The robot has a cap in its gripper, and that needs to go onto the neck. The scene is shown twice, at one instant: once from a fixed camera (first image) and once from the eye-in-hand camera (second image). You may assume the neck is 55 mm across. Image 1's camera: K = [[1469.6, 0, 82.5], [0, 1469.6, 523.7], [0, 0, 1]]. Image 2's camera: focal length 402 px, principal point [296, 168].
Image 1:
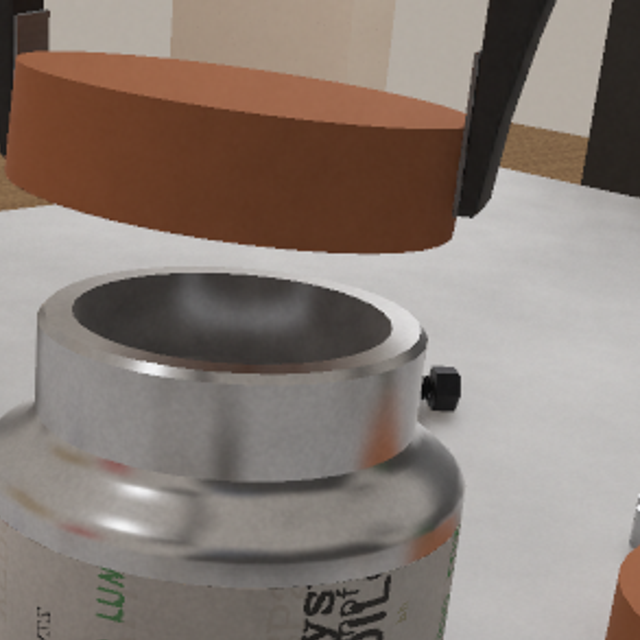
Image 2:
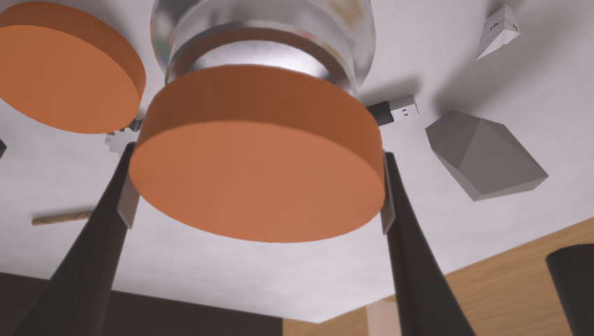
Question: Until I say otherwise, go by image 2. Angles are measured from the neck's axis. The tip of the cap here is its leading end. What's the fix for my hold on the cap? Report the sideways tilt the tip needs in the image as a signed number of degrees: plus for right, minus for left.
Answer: -4°

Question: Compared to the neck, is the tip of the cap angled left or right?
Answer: Right.

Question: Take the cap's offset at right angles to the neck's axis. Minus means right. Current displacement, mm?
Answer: -2 mm

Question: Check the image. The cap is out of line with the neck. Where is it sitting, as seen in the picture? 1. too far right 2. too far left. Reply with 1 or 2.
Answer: 1

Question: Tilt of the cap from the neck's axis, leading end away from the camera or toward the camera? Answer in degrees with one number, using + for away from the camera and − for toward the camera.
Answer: -4
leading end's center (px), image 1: [227, 199]
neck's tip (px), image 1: [231, 314]
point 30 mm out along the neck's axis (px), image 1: [248, 95]
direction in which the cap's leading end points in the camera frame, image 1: [-0.12, 0.92, 0.38]
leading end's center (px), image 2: [264, 147]
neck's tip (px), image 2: [261, 104]
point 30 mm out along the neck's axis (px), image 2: [255, 193]
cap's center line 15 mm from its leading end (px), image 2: [258, 197]
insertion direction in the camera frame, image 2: [0.00, -0.82, 0.57]
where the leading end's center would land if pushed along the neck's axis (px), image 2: [267, 104]
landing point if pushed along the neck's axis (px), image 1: [218, 312]
